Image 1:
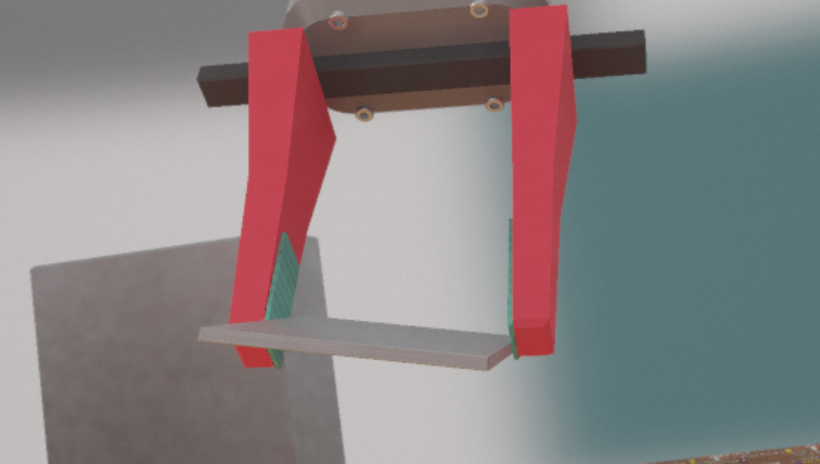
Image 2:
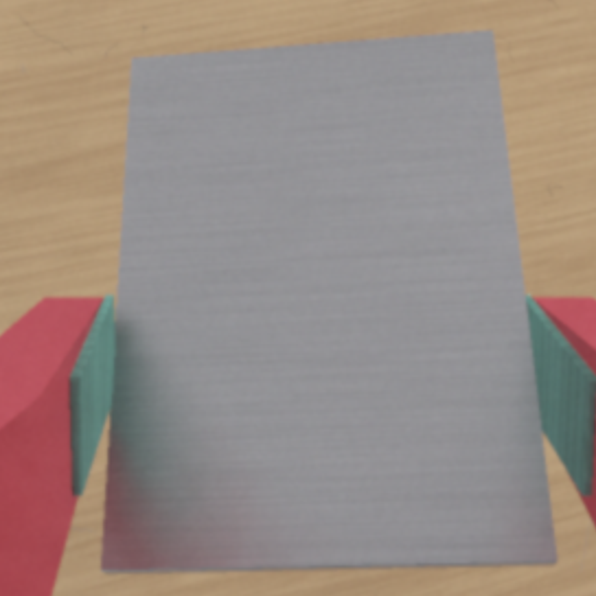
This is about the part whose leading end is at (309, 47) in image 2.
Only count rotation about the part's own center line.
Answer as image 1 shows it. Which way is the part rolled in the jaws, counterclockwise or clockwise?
clockwise

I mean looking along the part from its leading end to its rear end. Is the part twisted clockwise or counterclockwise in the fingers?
clockwise

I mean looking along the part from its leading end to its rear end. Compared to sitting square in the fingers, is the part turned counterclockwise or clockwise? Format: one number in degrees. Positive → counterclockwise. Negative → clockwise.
-8

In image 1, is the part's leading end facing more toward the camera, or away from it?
toward
